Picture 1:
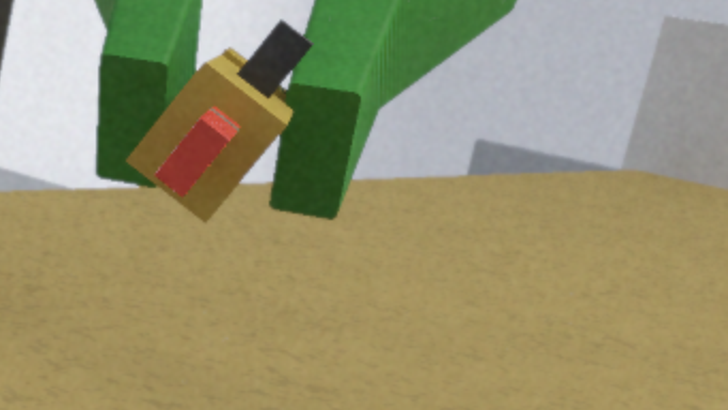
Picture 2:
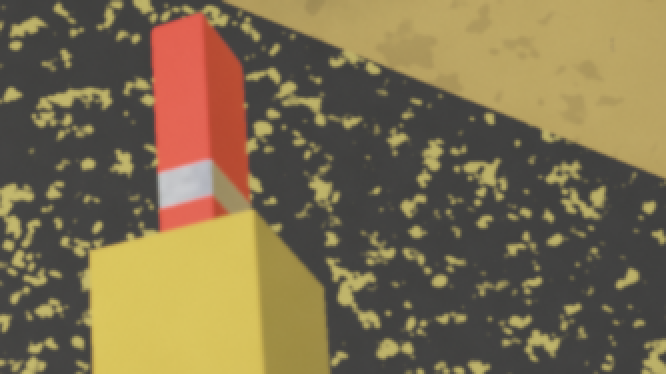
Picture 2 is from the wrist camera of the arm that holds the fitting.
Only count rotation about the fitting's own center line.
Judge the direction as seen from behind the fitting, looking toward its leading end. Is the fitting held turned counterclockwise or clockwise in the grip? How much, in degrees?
counterclockwise, 28 degrees
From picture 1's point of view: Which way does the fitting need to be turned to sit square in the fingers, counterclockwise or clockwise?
counterclockwise
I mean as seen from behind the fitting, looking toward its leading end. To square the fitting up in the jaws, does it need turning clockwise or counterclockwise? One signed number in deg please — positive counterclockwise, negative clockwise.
-28
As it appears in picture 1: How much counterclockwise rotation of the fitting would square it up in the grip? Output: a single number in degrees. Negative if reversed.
28
